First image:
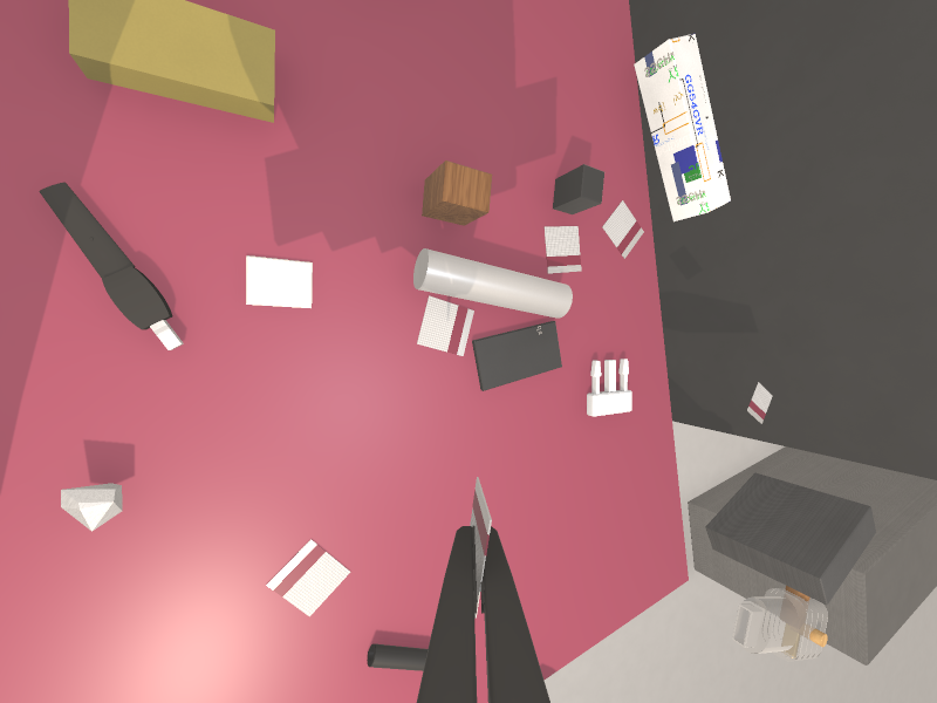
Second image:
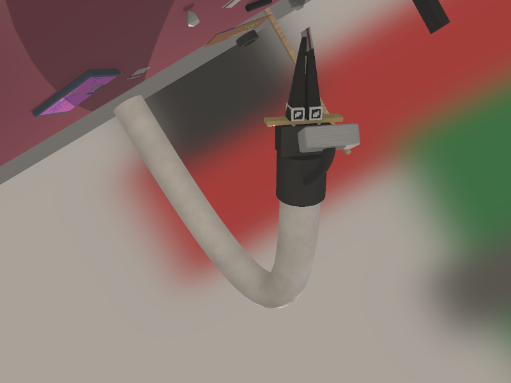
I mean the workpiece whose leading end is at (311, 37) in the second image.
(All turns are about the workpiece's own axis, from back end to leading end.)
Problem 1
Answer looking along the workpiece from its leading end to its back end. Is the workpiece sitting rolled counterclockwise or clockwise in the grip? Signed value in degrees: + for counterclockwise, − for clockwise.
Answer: 6

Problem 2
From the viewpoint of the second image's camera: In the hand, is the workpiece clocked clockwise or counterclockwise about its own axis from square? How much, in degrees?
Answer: Counterclockwise, 6 degrees

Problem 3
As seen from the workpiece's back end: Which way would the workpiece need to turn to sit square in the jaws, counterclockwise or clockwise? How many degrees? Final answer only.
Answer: Counterclockwise, 6 degrees
